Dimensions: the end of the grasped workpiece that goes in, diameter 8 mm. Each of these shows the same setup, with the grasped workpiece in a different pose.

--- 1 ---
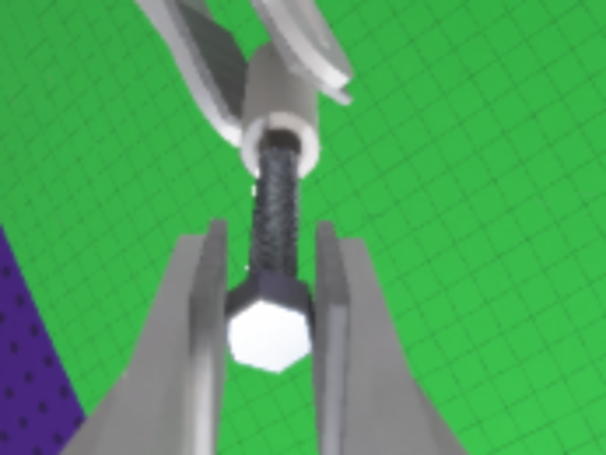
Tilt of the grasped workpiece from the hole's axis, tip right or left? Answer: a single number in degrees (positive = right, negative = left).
+0.8
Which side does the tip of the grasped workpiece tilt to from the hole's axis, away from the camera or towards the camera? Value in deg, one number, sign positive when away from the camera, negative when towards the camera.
-0.7
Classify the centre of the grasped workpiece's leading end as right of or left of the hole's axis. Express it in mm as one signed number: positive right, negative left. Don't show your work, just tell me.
-0.1
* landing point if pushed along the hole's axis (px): [279, 149]
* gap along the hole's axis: 6.3 mm

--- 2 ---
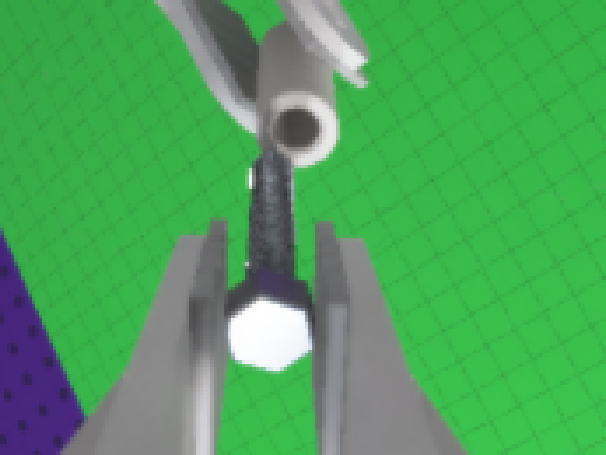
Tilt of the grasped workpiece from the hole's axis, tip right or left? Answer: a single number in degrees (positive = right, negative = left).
0.0
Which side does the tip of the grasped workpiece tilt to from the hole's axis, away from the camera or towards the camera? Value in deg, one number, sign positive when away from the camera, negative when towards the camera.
0.0
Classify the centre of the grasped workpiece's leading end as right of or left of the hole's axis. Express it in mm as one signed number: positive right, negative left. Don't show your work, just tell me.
-4.3
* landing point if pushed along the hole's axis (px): [273, 167]
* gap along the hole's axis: 0.2 mm

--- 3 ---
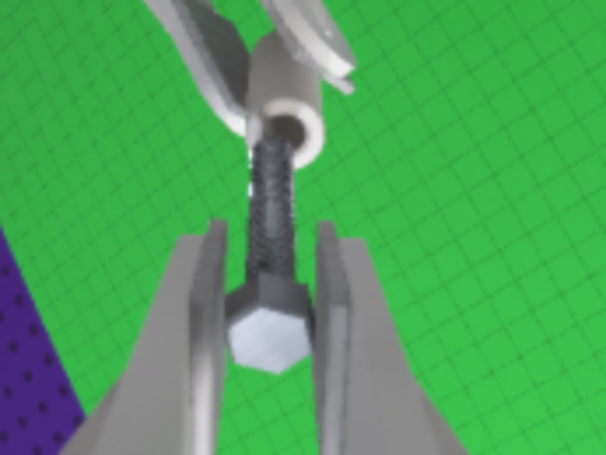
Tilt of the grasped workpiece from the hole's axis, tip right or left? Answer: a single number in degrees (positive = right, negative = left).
-0.1
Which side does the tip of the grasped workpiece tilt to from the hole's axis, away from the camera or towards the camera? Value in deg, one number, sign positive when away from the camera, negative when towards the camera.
-4.4
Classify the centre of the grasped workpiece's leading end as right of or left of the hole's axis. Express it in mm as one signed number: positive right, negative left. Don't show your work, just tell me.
-2.2
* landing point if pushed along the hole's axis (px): [273, 134]
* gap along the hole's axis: 8.0 mm

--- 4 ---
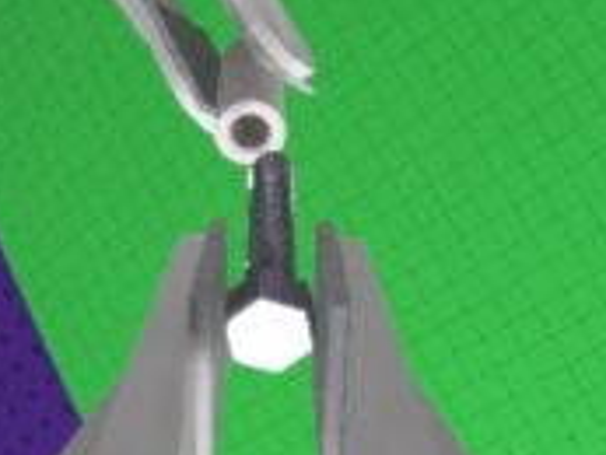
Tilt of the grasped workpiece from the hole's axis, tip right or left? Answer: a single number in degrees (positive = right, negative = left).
+1.1
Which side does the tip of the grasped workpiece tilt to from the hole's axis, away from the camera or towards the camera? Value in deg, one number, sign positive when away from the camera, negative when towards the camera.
+0.1
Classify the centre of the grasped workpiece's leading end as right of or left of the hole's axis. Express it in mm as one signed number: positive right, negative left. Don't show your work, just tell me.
+4.6
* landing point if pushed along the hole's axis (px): [271, 106]
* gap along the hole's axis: 28.0 mm

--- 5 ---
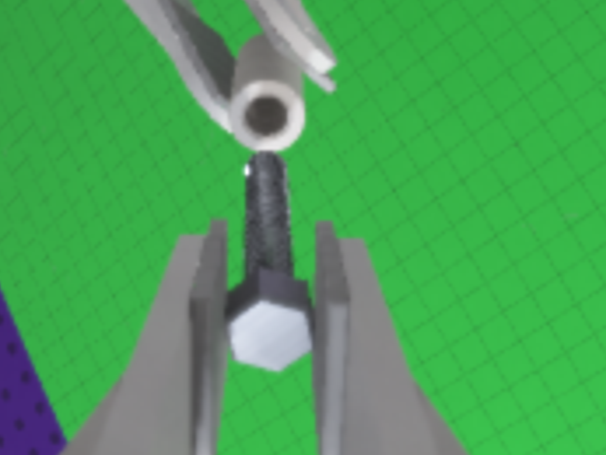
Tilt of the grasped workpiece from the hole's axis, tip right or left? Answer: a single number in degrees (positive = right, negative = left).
-1.6
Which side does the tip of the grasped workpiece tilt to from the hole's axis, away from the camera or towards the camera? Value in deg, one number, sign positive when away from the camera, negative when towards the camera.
-5.8
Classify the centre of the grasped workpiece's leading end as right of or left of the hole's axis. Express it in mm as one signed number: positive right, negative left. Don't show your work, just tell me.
+0.3
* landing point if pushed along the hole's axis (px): [267, 139]
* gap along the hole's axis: 15.9 mm

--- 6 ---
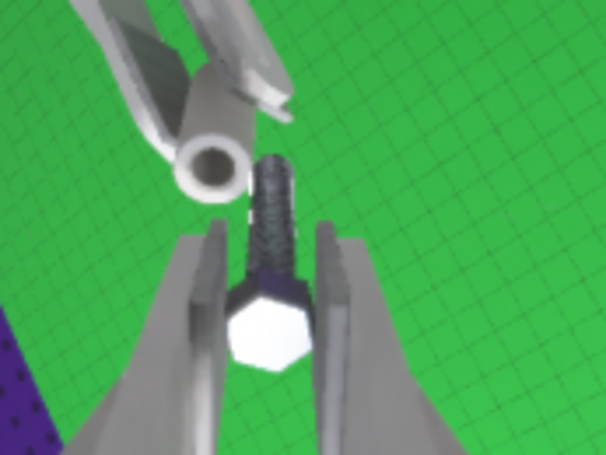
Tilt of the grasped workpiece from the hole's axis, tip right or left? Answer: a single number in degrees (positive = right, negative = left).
+0.1
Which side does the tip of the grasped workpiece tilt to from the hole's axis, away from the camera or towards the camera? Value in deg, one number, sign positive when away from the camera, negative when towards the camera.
+0.8
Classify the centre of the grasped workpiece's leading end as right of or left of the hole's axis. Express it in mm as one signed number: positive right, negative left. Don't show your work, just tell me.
+11.2
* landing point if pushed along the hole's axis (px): [273, 161]
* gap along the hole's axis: 4.2 mm

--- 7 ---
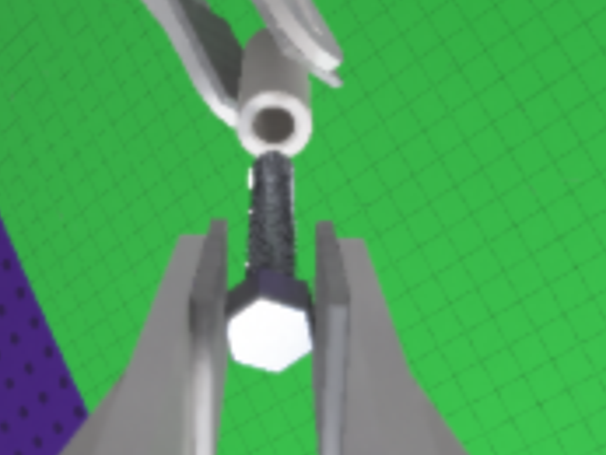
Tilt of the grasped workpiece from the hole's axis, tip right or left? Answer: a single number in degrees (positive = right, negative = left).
0.0
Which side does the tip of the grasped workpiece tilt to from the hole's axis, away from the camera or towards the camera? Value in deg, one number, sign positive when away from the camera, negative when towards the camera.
0.0
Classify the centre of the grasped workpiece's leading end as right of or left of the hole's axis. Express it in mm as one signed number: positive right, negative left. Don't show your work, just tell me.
0.0
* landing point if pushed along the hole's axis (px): [273, 126]
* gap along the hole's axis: 18.0 mm

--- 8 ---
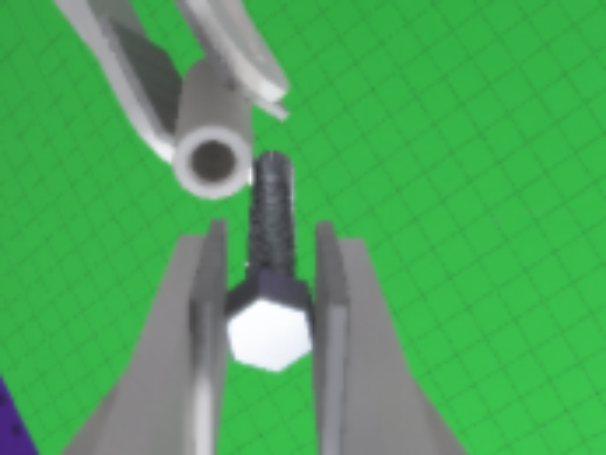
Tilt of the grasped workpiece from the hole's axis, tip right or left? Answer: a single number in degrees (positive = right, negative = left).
+2.4
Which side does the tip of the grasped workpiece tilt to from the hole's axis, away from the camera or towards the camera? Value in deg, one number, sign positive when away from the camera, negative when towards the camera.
-2.0
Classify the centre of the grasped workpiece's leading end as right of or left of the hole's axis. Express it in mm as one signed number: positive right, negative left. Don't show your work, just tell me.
+11.0
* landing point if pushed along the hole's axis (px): [272, 165]
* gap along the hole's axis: 1.2 mm
